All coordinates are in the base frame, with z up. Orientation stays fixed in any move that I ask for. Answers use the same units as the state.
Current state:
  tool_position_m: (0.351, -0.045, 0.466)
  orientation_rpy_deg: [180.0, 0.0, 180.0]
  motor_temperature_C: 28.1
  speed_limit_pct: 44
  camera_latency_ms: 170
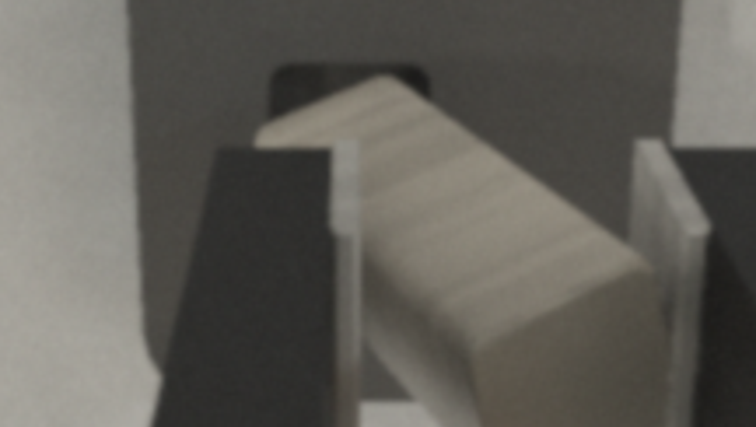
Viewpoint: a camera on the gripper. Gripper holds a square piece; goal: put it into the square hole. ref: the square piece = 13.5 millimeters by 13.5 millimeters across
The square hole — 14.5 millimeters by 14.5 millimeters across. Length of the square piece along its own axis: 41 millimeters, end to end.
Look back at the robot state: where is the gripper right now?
(0.351, -0.045, 0.466)
